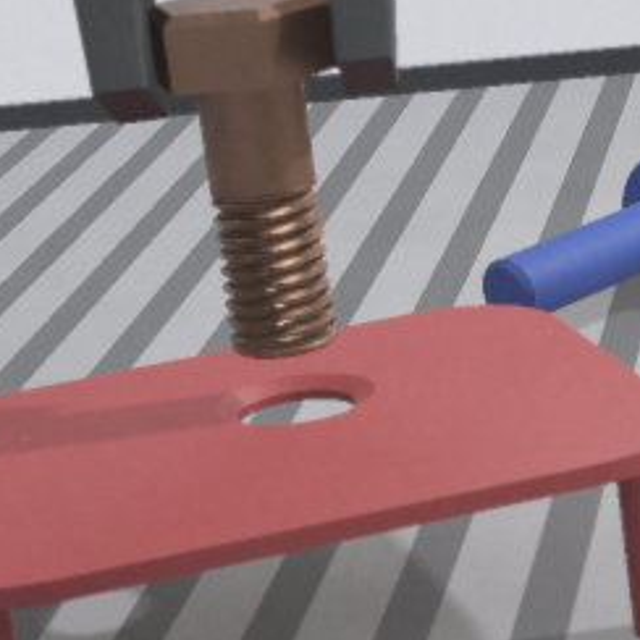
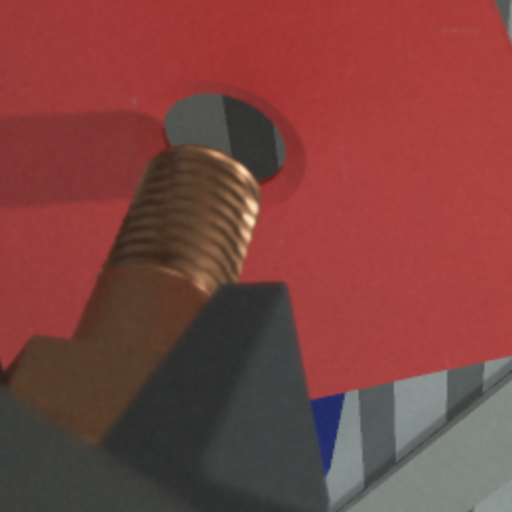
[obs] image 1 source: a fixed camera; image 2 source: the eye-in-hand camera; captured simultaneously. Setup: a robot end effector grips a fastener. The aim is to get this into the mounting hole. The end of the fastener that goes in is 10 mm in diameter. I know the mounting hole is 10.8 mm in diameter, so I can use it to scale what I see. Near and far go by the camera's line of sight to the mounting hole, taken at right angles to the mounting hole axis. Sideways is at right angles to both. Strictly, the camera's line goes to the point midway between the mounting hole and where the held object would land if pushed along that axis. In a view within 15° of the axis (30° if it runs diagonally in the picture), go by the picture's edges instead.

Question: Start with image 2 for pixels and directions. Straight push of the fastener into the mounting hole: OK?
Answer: Yes. It's lined up and straight, so guide it straight in.
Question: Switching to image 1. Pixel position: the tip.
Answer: [284, 343]
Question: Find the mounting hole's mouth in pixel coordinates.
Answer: [295, 398]
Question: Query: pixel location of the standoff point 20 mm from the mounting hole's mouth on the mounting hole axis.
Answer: [266, 187]
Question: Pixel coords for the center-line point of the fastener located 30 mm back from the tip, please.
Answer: [240, 21]
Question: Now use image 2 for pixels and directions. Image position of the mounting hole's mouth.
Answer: [222, 149]
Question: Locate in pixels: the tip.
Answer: [205, 187]
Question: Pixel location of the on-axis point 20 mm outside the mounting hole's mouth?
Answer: [163, 309]
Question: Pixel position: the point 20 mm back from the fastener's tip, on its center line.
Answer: [140, 359]
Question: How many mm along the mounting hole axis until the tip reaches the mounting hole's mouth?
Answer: 5.3 mm
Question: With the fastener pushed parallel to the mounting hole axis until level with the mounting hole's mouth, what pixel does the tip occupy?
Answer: [219, 149]
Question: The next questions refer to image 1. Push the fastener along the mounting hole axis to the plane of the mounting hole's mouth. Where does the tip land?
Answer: [292, 398]
